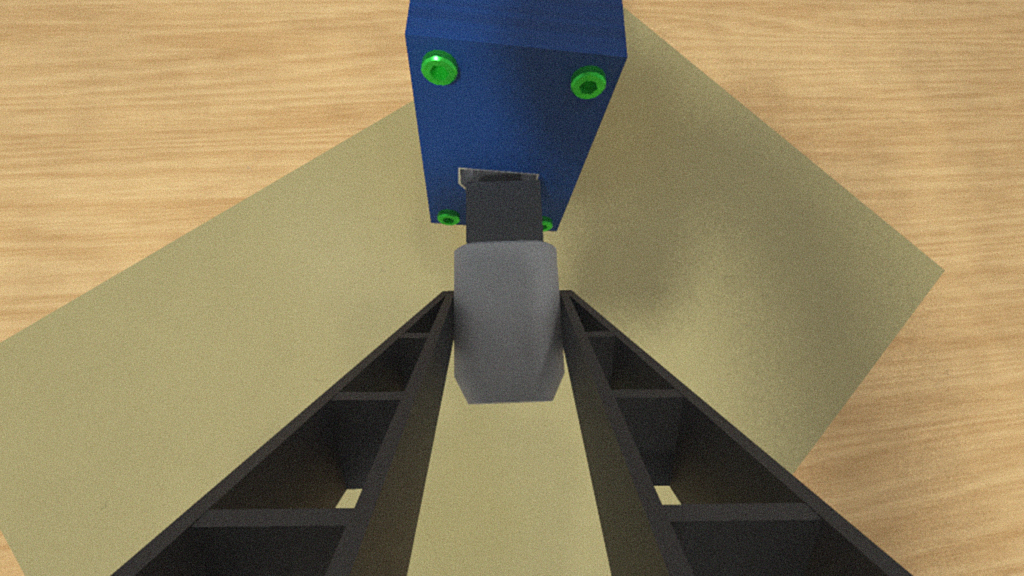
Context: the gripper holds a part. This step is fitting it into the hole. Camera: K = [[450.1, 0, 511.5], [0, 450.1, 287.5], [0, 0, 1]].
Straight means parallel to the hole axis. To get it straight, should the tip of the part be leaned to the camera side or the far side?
Lean it 5.1° to the far side.
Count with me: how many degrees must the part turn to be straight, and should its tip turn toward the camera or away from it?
5.1 degrees, away from the camera.
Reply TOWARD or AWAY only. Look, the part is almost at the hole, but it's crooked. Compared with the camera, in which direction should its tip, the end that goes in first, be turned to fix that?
AWAY
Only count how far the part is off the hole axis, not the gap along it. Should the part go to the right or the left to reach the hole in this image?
The left
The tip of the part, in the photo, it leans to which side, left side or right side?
left
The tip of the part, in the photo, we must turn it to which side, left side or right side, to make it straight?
right
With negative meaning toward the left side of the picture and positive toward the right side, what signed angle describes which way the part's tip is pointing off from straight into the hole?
-3.7°
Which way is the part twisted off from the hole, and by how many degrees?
Counterclockwise, 5.3°
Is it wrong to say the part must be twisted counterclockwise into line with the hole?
Yes
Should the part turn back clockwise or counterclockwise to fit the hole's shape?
clockwise
